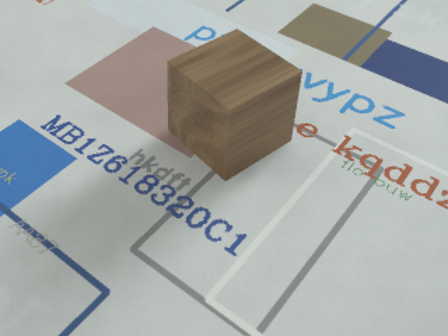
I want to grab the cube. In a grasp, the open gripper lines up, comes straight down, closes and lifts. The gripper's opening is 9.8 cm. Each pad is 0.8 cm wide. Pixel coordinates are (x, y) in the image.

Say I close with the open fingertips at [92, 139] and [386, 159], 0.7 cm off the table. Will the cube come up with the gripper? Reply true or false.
false
